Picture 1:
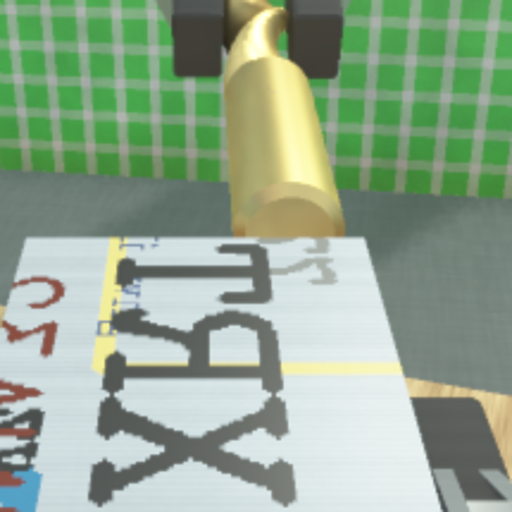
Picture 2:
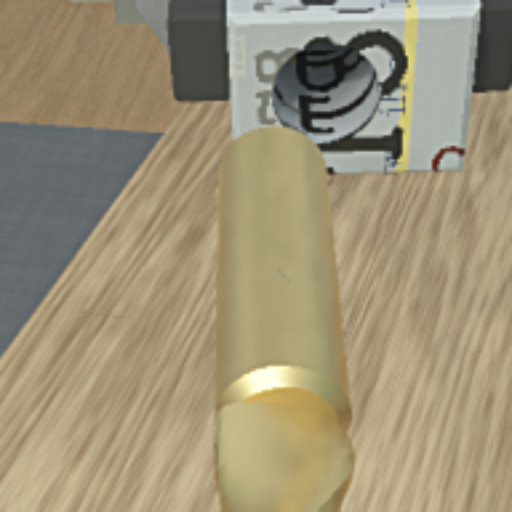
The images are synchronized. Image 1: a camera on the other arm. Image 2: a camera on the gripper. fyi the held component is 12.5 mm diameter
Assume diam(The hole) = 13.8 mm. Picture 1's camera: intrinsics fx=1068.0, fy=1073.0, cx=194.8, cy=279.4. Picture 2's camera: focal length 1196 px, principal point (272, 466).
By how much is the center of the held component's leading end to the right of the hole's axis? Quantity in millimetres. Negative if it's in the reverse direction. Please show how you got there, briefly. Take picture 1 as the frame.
Leading end at (289, 238), hole at (229, 329)
Gap along the axis ≈ 17.6 mm
Pushed straight in, it lands at (303, 326)
Its miss has a component of 74.6 px to the right
Scale that way ≈ 10.42 px/mm
Offset = 74.6 / 10.42 = 7.2 mm
Answer: +7.2
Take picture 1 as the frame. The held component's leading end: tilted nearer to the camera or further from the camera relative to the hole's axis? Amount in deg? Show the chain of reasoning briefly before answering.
Leading end at (289, 238)
50 mm back along its center line: (264, 78)
If it were straight, that would be at (264, 78)
The difference has a component of 0.0 px nearer to the camera
At about 6.36 px/mm, that's 0.0 / 6.36 = 0.0 mm
Its tail end leans asin(0.0 / 50) = 0° that way
Answer: 0 degrees
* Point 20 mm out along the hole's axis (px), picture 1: (224, 231)
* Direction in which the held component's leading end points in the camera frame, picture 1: [0.00, 0.51, -0.86]
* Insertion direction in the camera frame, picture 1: [0.00, 0.51, -0.86]
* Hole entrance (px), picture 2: (326, 94)
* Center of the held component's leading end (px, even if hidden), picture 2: (272, 169)
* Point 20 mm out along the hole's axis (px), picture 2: (335, 181)
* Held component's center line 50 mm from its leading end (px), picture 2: (285, 481)
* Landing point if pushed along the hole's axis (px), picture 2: (269, 93)
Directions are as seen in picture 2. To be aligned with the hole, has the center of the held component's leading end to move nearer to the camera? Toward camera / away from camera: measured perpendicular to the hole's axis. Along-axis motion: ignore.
No
